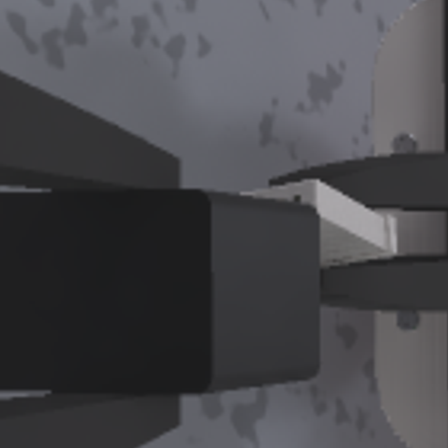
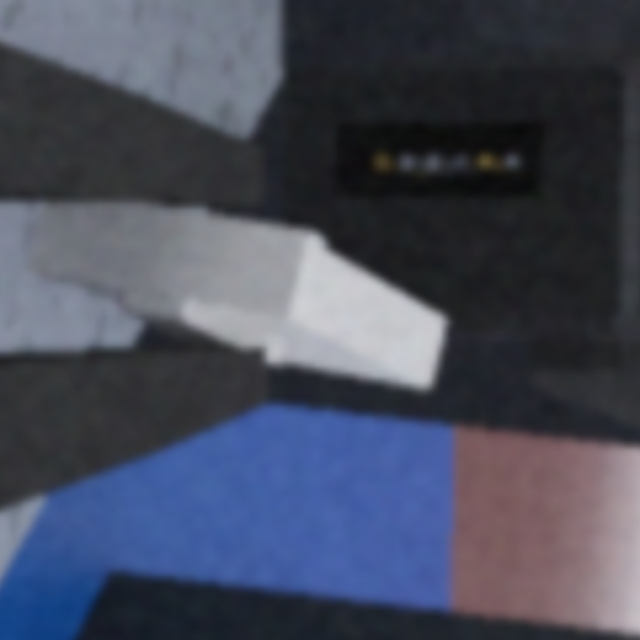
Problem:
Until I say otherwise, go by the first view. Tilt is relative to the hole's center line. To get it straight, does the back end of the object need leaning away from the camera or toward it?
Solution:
Away from the camera

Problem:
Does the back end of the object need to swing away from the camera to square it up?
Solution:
Yes

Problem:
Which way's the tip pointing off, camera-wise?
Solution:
Away from the camera.

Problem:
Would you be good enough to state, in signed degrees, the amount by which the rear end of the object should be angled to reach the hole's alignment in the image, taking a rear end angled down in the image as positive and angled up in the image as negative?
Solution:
-10°

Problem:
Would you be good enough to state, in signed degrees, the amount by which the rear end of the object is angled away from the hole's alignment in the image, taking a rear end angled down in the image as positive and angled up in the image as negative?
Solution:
+10°

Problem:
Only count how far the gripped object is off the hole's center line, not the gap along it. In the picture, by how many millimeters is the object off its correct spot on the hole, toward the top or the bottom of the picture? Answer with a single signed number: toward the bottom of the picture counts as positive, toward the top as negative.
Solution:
-13 mm

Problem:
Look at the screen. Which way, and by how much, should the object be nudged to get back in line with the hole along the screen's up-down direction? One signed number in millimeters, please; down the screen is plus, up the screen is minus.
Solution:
+13 mm

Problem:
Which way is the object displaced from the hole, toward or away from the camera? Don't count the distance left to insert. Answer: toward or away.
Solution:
away

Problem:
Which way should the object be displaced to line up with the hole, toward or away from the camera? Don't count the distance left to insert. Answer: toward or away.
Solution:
toward
